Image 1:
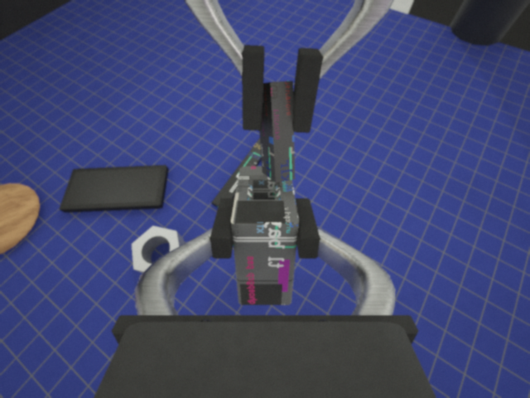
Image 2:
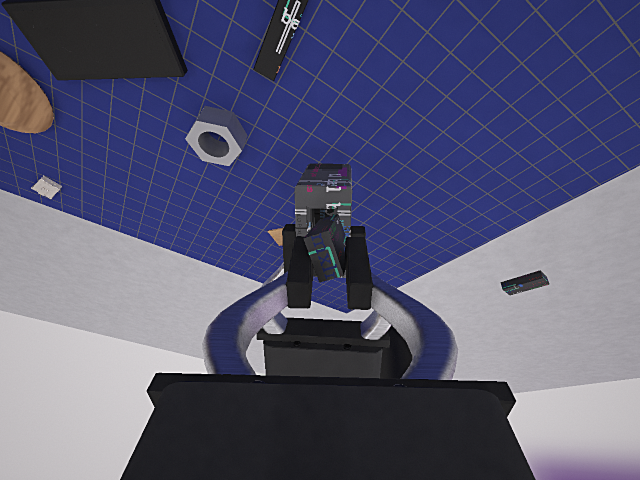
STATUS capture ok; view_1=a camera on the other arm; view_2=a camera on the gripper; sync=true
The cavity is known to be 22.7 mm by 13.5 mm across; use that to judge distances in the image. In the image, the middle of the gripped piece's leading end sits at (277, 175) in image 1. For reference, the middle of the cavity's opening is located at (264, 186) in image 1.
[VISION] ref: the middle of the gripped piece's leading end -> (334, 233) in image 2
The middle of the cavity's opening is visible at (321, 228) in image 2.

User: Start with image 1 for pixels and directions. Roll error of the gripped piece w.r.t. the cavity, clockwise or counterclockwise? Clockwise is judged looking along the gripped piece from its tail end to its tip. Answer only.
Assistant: counterclockwise
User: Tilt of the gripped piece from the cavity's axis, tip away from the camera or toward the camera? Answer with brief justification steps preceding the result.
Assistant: If it were straight, the gripped piece would be seen about 61° from end-on
It's seen about 72° from end-on
Its tail end leans 72 - 61 = 11° away from the camera, so its tip points toward the camera
Answer: toward
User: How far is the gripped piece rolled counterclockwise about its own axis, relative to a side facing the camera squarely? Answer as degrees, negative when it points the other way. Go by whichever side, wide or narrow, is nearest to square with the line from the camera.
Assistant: 22
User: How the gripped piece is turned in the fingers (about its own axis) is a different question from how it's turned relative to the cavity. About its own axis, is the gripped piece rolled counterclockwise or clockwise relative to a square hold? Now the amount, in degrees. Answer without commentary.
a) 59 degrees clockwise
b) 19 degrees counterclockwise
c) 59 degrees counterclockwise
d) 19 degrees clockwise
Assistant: b
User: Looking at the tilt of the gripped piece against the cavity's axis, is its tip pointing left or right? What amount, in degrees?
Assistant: right, 4 degrees
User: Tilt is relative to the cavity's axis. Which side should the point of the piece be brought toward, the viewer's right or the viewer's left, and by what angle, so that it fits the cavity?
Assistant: The viewer's left, 4°
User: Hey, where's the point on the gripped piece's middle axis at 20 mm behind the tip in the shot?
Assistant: (276, 138)
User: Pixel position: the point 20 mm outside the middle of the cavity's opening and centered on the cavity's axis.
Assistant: (263, 153)
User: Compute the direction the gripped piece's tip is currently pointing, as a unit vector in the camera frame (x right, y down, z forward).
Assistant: [0.06, 0.92, 0.39]
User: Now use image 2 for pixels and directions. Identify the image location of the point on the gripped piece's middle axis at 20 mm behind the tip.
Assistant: (330, 242)
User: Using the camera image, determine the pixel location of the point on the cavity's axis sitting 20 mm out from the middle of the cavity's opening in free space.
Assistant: (319, 243)
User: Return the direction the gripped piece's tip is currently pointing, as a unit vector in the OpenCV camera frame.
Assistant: [0.14, -0.22, 0.96]
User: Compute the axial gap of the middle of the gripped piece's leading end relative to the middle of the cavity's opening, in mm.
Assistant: 6.8 mm
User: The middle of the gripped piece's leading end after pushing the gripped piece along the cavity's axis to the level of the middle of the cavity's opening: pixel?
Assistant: (335, 229)
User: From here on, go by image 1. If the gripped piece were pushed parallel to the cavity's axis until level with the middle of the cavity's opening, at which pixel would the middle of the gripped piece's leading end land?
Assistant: (277, 186)
